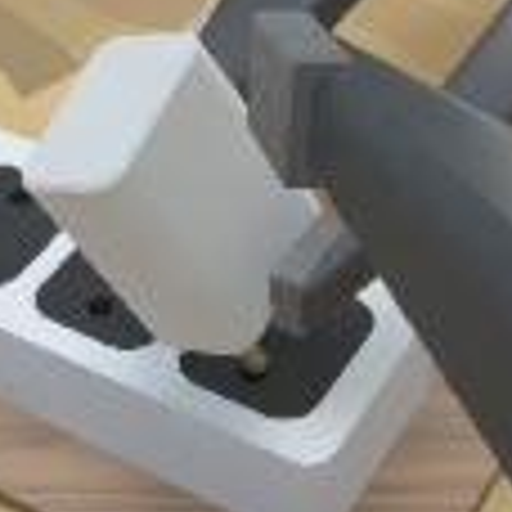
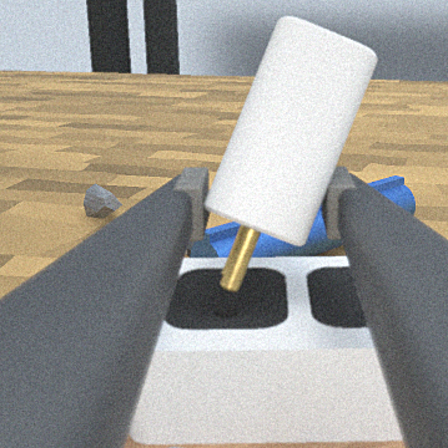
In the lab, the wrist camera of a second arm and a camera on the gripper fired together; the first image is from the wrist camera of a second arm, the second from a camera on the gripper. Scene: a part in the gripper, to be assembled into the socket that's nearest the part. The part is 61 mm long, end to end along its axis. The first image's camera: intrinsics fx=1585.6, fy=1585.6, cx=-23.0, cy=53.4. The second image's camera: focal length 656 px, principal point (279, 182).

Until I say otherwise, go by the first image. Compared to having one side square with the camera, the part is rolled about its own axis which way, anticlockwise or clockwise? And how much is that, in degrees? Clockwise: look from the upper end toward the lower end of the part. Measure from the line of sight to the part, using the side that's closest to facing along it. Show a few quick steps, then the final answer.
Across its lower end, its midline runs from (253, 374) to (304, 274)
Square to the camera, that would run from (230, 361) to (327, 285)
So it's rolled about 34° anticlockwise
Answer: anticlockwise, 34 degrees
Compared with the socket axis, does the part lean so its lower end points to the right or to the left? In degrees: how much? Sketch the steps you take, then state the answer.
Lower end at (279, 323)
50 mm back along its center line: (141, 150)
If it were straight, that would be at (276, 112)
The difference has a component of 136.4 px to the left
At about 5.89 px/mm, that's 136.4 / 5.89 = 23.2 mm
Its upper end leans asin(23.2 / 50) = 28° that way, so its lower end points to the right
Answer: right, 28 degrees
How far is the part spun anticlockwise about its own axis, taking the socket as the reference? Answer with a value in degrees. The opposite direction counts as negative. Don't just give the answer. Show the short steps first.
Across its lower end, its midline runs from (253, 374) to (304, 274)
Matched to the socket, that would run from (253, 374) to (304, 274)
So it's rolled about 0°
Answer: 0
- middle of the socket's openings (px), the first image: (276, 339)
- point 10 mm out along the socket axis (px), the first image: (276, 301)
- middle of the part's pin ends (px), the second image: (228, 283)
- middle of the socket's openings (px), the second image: (229, 294)
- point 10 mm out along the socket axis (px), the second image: (228, 256)
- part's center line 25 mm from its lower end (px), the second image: (267, 186)
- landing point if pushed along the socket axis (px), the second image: (228, 296)
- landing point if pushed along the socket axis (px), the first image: (279, 336)
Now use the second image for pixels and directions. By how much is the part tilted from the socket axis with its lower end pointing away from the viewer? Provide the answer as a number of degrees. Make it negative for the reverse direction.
-16
